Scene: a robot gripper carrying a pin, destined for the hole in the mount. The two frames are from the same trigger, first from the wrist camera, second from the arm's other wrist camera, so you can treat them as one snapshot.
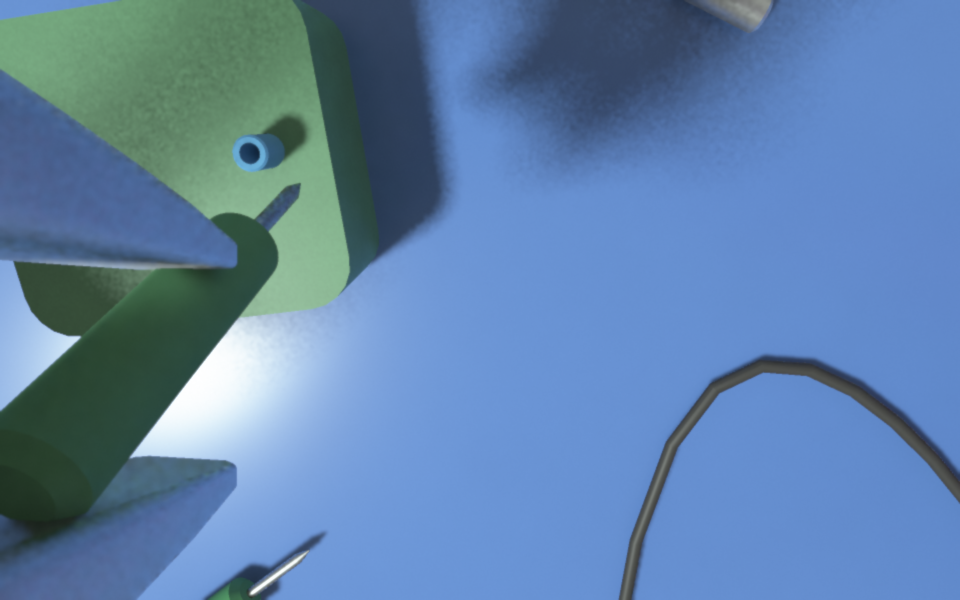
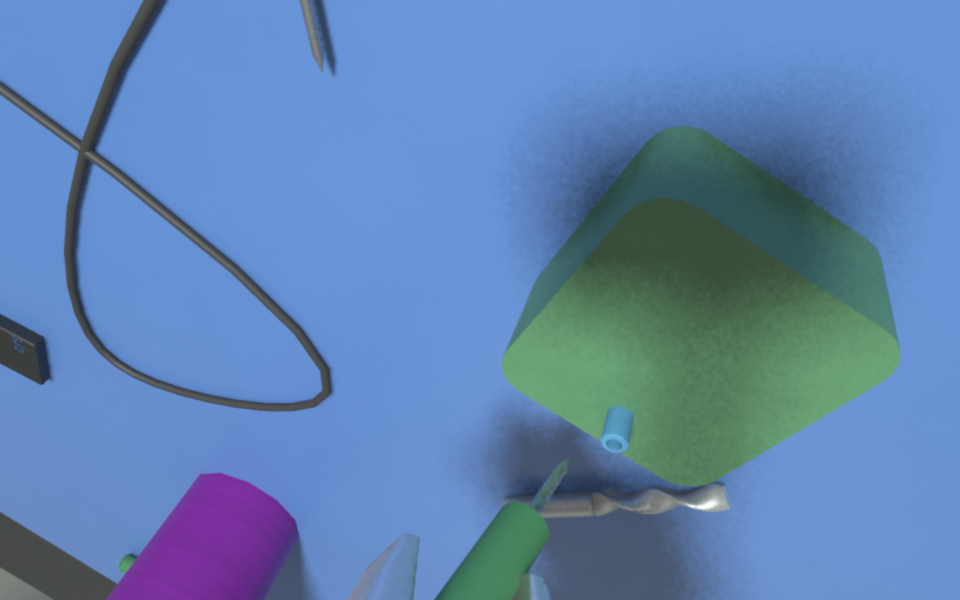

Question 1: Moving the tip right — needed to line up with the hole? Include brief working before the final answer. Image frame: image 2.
Tip at (568, 458), hole at (614, 444)
Gap along the axis ≈ 3.4 mm
Pushed straight in, it lands at (571, 447)
Its miss has a component of 40.6 px left
Scale that way ≈ 4.33 px/mm
Offset = 40.6 / 4.33 = 9.4 mm
Answer: yes
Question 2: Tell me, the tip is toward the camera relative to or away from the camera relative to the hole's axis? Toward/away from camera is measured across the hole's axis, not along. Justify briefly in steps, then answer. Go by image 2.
Image 2: tip at (568, 458), hole at (614, 444)
Image 1: tip at (299, 183), hole at (249, 153)
Let g be the gap along the axis, d the offset away from image 2's camera, and s the offset to the right in image 2
s ≈ -9.4 mm
In image 2 it looks 5.9 mm out along the axis: 0.78 g + 0.62 d + 0.02 s = 5.9
In image 1 it looks -7.2 mm out along the axis: 0.36 g - 0.84 d + 0.4 s = -7.2
Solving: g = 3.4 mm, d = 5.5 mm
Answer: away
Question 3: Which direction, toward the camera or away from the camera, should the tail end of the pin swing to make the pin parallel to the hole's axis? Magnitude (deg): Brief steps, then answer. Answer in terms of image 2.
If it were straight, the pin would be seen about 54° from end-on
It's seen about 42° from end-on
Its tail end leans 54 - 42 = 12° toward the camera, so its tip points away from the camera
Answer: away, 12°
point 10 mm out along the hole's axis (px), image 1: (226, 156)
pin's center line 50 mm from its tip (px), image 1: (141, 355)
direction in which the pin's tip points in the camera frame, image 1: [0.12, -0.53, 0.84]
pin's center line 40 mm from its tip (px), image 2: (488, 577)
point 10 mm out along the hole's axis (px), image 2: (606, 479)
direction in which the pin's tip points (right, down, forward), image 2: [0.48, -0.37, 0.79]
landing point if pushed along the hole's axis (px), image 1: (305, 182)
